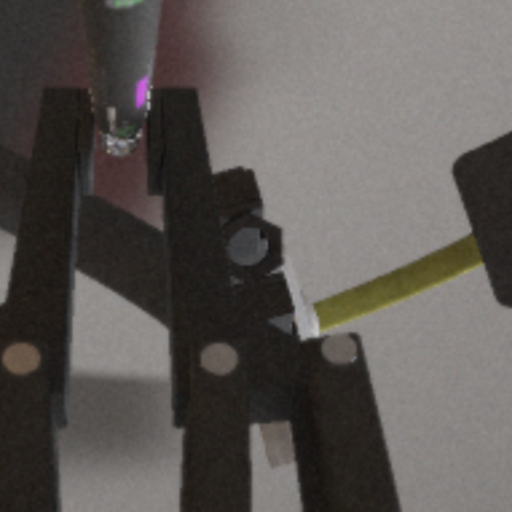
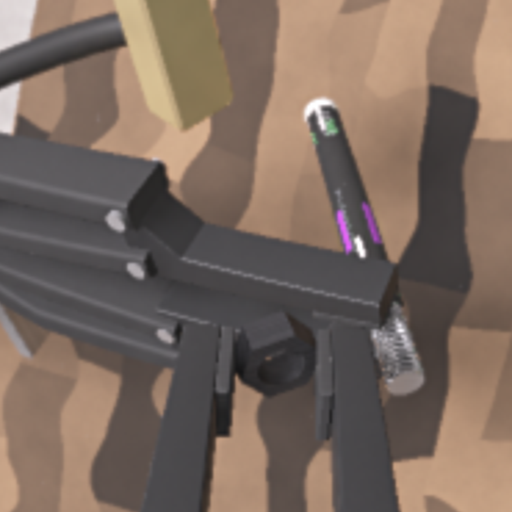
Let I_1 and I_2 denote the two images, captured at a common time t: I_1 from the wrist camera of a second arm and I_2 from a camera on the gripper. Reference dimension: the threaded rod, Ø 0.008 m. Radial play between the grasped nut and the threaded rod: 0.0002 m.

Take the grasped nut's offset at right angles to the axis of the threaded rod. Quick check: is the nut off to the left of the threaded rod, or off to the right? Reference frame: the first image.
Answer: It's off to the right.

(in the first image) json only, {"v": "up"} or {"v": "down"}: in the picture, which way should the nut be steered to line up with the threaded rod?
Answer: {"v": "up"}

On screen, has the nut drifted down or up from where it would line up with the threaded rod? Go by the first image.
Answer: Down

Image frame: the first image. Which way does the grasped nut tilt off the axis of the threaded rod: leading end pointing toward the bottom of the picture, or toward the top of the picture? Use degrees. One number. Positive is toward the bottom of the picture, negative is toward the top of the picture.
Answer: 10

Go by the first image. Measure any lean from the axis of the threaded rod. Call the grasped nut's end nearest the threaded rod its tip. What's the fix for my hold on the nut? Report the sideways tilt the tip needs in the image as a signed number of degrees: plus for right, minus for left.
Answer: 5°

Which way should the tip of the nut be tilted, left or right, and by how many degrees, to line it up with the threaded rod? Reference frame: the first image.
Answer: Right, 5 degrees

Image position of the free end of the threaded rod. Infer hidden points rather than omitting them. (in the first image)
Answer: (120, 137)

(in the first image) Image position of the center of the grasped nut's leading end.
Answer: (249, 248)

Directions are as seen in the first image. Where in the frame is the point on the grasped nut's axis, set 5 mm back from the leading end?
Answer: (247, 246)

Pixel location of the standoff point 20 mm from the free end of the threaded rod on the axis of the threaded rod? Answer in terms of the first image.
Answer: (120, 157)

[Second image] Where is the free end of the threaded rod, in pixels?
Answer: (405, 383)

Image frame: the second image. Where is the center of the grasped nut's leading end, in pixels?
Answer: (270, 341)

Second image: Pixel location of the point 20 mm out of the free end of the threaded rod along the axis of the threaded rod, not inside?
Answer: (431, 467)

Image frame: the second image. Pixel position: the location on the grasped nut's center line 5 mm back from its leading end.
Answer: (278, 360)

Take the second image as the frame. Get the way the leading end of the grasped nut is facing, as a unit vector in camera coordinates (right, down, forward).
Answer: [-0.30, -0.40, 0.87]

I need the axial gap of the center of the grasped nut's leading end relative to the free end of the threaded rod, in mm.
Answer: 1.4

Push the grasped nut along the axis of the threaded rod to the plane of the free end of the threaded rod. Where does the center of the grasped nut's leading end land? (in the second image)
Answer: (269, 335)

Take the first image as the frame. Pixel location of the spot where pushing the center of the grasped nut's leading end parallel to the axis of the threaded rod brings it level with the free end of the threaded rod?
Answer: (251, 247)
